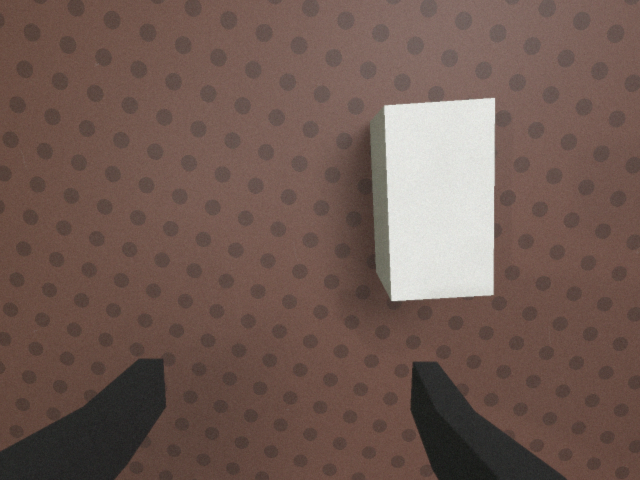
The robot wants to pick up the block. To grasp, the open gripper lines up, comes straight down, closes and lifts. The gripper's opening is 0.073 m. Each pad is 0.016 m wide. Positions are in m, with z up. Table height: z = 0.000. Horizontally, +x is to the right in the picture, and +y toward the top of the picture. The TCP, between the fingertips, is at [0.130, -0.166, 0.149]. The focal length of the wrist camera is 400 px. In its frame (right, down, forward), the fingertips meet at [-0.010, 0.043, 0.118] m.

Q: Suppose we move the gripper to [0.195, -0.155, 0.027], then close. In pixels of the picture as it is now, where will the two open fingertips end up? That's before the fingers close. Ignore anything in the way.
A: [353, 259] and [478, 260]

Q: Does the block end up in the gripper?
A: Yes.

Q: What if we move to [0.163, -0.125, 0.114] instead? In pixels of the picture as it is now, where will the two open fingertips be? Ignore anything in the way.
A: [285, 230] and [486, 232]

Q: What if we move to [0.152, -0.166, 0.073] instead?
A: [273, 301] and [424, 303]

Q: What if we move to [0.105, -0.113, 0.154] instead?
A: [48, 205] and [327, 208]
